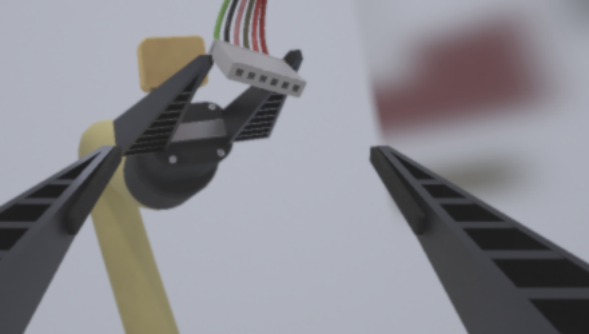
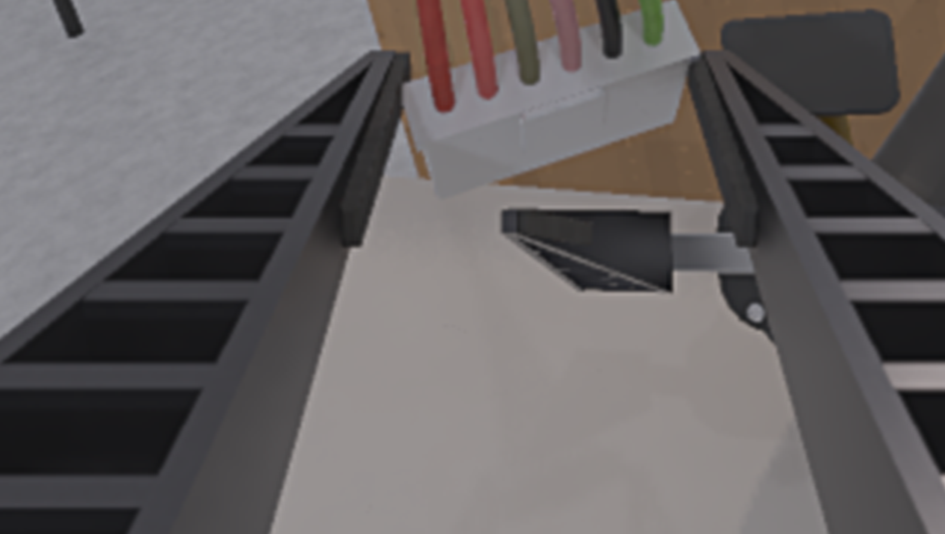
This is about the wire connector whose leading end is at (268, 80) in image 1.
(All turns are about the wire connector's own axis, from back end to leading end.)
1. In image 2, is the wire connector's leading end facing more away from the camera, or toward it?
Away
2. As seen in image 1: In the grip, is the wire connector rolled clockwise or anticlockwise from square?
Clockwise
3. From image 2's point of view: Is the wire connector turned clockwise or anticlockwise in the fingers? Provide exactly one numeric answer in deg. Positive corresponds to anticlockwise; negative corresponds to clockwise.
19
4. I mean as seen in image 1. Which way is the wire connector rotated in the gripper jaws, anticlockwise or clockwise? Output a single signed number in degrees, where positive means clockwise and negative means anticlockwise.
19
